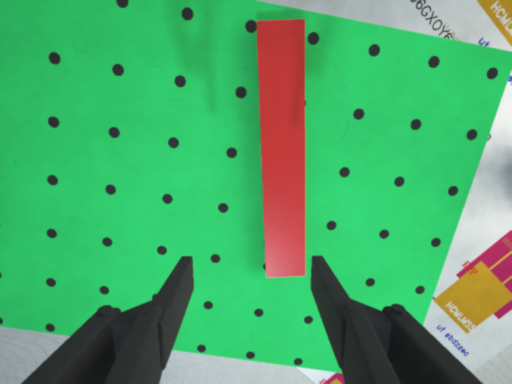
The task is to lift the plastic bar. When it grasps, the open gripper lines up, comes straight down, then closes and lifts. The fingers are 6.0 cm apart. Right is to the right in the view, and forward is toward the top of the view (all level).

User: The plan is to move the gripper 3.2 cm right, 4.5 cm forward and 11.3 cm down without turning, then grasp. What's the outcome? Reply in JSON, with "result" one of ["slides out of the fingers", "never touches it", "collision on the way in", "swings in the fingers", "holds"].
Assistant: {"result": "never touches it"}

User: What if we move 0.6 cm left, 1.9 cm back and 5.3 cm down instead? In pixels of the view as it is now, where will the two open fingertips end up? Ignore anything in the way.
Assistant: [201, 260] and [286, 260]

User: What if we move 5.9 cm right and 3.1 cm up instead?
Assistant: [323, 310] and [469, 309]

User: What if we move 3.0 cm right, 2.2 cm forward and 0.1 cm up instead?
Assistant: [251, 231] and [373, 231]

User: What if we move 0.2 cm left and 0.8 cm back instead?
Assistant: [190, 287] and [306, 286]
